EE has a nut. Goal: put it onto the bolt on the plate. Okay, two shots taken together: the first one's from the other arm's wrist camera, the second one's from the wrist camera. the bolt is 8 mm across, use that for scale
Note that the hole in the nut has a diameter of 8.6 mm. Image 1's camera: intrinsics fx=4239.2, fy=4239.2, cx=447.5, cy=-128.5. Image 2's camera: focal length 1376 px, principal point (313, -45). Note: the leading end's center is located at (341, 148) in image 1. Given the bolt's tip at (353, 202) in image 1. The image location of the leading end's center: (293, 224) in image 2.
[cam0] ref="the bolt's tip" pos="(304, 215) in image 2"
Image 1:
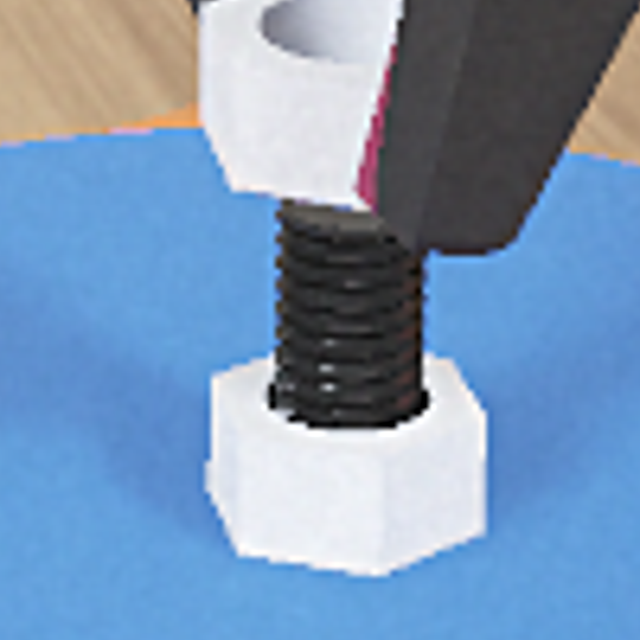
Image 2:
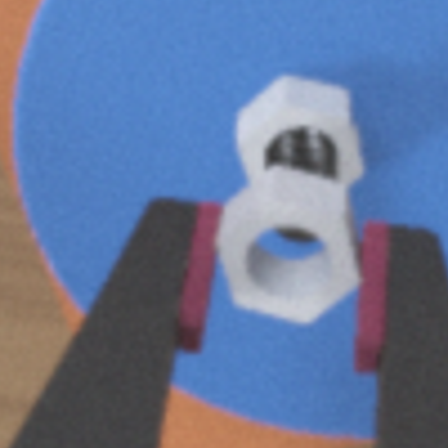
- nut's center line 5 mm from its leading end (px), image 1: (344, 58)
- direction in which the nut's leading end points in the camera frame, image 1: [-0.03, 0.92, 0.39]
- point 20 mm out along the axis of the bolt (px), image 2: (310, 343)
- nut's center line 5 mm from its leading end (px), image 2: (289, 252)
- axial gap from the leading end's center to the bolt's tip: 0.37 cm
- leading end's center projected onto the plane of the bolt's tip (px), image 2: (292, 203)
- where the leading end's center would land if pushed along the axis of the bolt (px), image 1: (339, 215)
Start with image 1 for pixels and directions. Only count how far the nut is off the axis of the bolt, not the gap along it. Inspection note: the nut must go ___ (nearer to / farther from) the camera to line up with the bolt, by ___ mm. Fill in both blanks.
Farther from, 1.8 mm
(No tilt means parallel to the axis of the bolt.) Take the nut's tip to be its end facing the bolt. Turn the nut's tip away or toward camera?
toward
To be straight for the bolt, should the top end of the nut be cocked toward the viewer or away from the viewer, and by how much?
Away from the viewer, 6°
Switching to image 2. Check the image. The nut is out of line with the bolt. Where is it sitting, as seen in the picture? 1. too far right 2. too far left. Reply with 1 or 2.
2
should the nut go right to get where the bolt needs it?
yes
